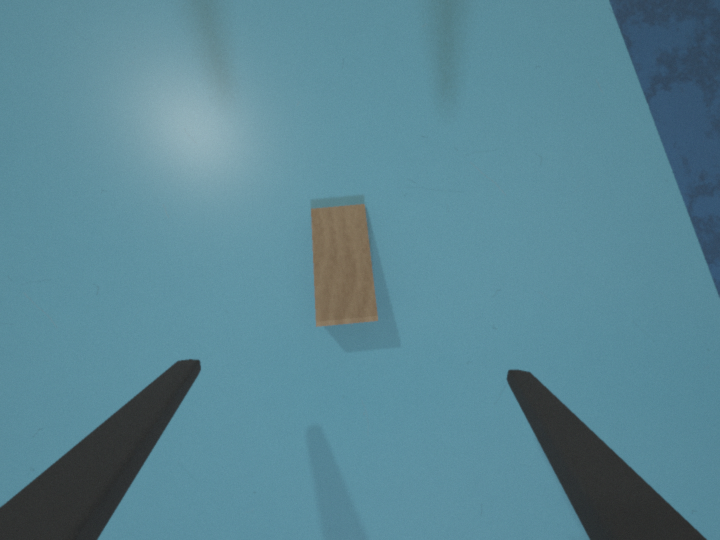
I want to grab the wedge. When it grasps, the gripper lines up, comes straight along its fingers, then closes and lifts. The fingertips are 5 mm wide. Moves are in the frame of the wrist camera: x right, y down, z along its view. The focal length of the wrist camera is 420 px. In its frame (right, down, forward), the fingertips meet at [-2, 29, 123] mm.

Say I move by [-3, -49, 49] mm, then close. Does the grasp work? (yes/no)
no

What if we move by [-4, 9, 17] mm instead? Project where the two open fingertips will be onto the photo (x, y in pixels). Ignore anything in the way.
[207, 381] and [475, 390]

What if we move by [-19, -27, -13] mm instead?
[107, 275] and [451, 286]

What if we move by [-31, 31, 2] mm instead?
[99, 468] and [400, 478]
